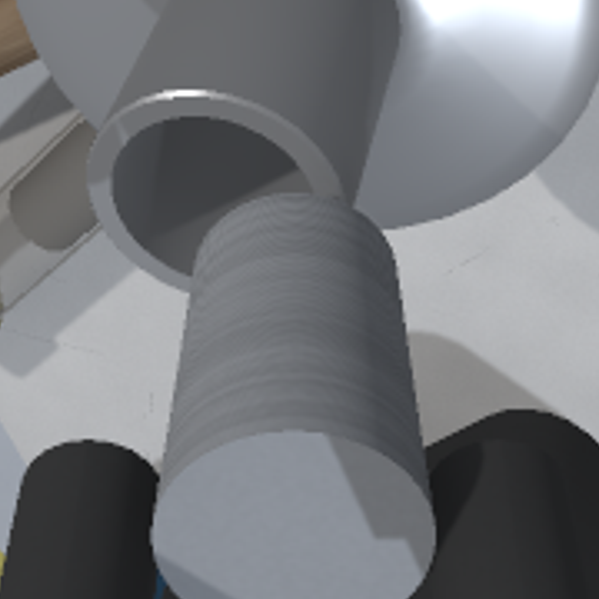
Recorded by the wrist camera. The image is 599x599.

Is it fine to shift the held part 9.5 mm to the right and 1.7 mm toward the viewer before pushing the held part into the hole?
No. That move goes the wrong way. Tilt the held part's tail end 10° to the left and 8° away from the viewer, pivoting on its tip. Shift the held part 9.5 mm to the left and 1.7 mm toward the viewer. Then slide it straight in.

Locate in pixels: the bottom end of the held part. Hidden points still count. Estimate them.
(295, 277)

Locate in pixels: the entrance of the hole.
(213, 203)

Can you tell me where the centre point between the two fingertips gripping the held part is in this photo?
(294, 479)

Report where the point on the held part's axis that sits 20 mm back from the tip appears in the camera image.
(294, 433)

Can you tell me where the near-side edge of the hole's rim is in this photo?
(239, 124)

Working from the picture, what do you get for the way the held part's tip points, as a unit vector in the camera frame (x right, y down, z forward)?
[0.00, -0.43, 0.90]

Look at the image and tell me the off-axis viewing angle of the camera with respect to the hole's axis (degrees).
43°

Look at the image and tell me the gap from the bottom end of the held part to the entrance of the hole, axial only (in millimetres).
3.8 mm

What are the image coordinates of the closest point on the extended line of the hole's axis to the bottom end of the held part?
(203, 229)

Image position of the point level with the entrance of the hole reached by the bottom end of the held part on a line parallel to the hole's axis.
(303, 250)
